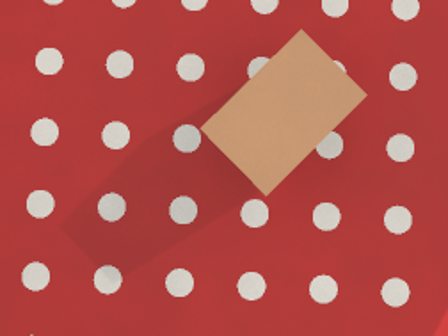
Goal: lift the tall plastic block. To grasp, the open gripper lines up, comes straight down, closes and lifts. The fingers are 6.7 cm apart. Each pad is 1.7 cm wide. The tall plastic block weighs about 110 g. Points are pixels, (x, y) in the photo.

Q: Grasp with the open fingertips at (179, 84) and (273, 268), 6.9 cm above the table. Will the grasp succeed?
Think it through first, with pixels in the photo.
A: Way in: clear.
The fingers overlap it by 2.7 cm from their tips.
They meet a corner or a slope.
That's too steep for friction to hold.
Answer: No.
